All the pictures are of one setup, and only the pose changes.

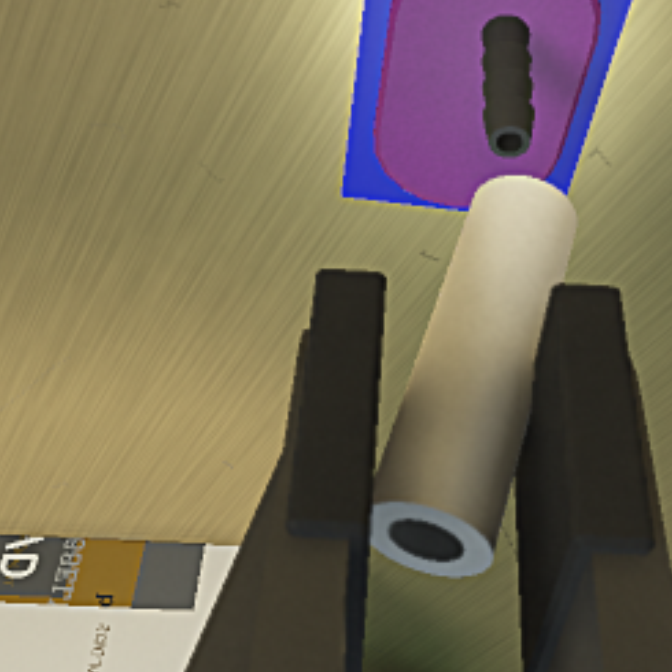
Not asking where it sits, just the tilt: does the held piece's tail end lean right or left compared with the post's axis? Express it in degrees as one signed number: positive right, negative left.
-14

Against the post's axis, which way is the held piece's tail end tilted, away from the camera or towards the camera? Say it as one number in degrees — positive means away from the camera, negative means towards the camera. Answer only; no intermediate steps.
-2
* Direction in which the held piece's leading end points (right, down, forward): [0.27, -0.71, 0.65]

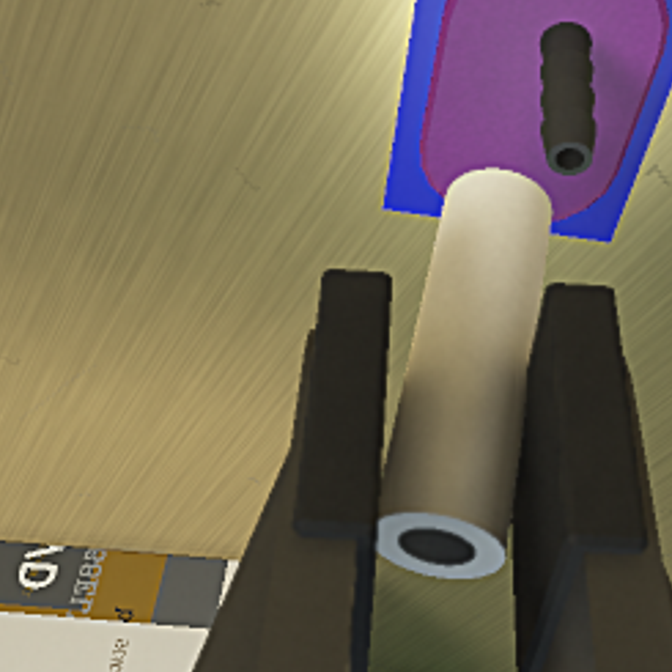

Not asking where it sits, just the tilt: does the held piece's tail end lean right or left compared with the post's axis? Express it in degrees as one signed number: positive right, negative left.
-6

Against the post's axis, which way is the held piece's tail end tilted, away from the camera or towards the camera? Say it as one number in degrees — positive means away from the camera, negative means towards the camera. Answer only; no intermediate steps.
+1
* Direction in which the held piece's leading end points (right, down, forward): [0.17, -0.74, 0.65]

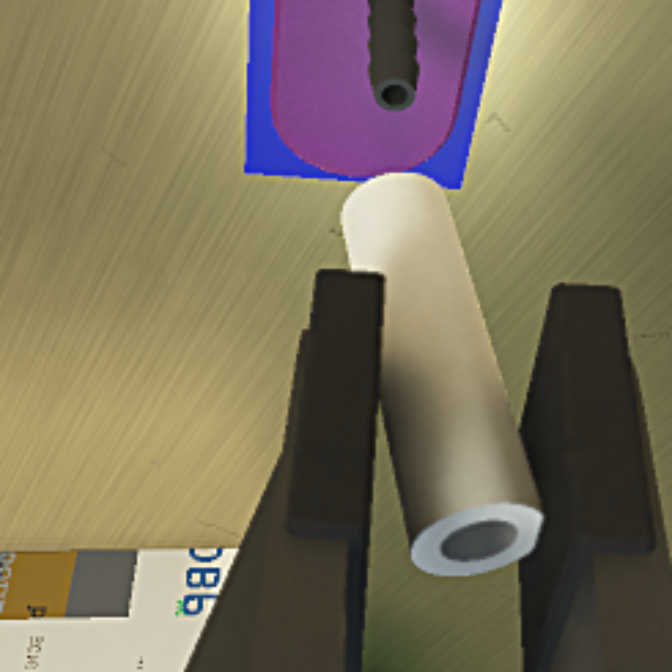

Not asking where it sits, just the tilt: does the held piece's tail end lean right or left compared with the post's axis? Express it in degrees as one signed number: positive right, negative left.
+9

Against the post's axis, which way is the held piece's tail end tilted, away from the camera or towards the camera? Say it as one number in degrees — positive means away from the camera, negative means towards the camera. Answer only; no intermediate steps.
+1
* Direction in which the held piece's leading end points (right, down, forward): [-0.20, -0.71, 0.67]

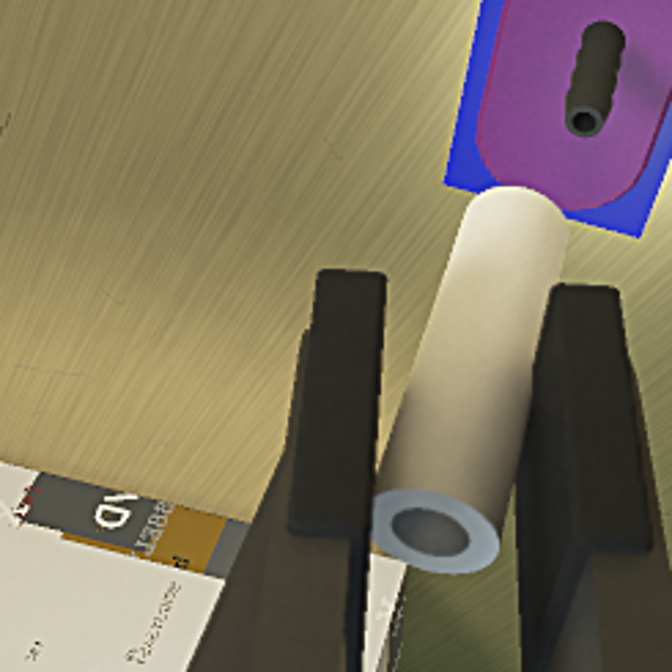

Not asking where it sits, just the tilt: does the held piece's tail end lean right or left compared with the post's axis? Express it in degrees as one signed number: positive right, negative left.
0

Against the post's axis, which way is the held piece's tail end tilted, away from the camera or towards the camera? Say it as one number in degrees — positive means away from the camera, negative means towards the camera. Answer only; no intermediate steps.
0
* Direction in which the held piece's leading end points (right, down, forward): [0.24, -0.65, 0.72]

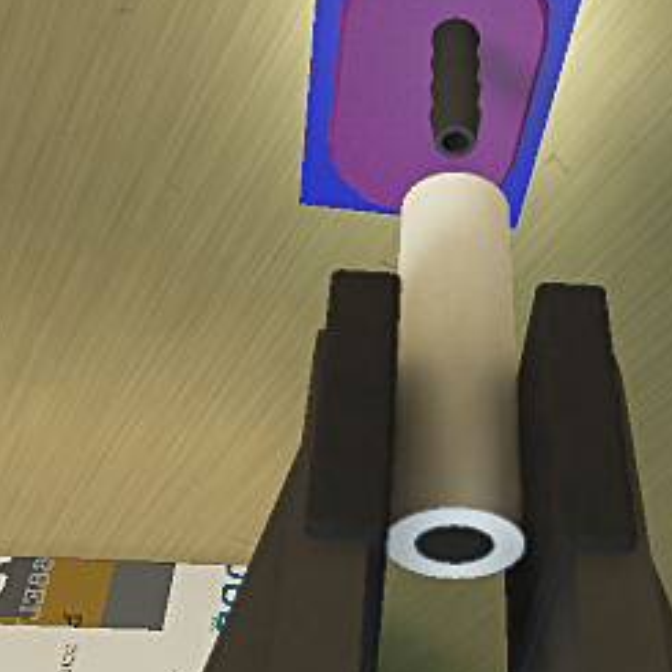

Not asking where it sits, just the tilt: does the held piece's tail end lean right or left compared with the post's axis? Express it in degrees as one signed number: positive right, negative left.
0

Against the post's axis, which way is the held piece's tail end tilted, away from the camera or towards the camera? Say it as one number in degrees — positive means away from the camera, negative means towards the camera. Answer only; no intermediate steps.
0
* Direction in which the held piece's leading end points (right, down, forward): [0.02, -0.72, 0.69]

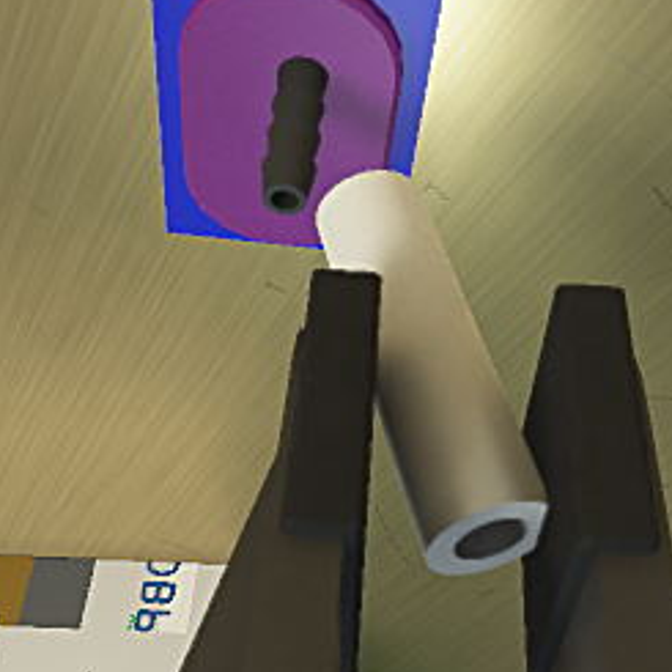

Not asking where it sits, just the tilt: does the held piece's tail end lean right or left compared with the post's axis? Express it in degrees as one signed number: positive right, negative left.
+18

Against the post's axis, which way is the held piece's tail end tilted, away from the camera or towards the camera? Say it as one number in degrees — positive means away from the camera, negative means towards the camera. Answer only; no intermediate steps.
-4
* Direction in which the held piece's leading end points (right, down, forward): [-0.29, -0.72, 0.63]

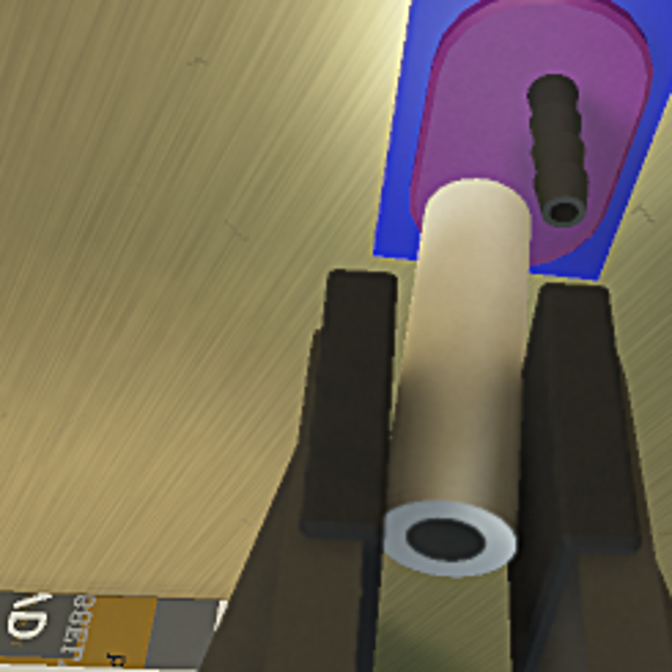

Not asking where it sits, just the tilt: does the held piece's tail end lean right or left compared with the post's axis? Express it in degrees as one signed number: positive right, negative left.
-4

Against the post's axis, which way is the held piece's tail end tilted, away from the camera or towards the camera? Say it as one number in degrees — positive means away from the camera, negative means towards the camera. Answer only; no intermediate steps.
-3
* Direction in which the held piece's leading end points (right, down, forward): [0.10, -0.69, 0.72]

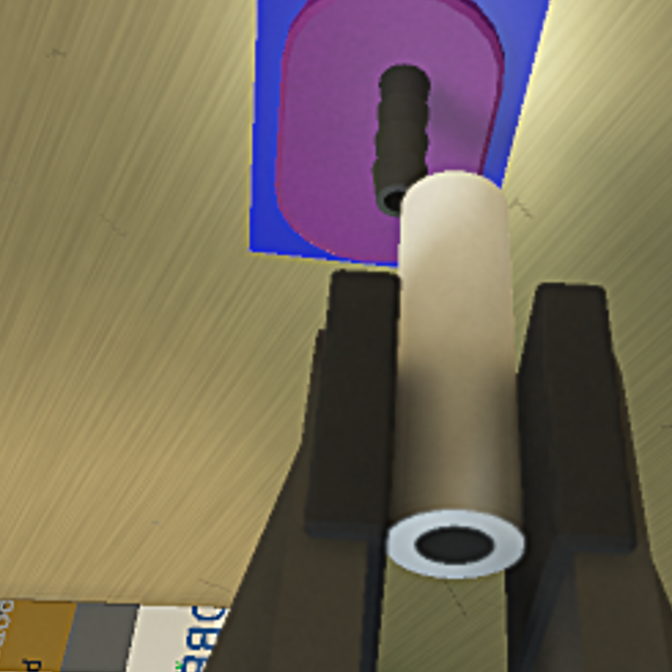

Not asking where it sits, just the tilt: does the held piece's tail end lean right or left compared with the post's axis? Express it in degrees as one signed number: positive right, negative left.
0

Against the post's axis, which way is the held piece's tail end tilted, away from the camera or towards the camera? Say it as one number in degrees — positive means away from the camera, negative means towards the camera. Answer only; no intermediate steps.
+1
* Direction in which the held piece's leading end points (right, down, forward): [0.02, -0.73, 0.69]
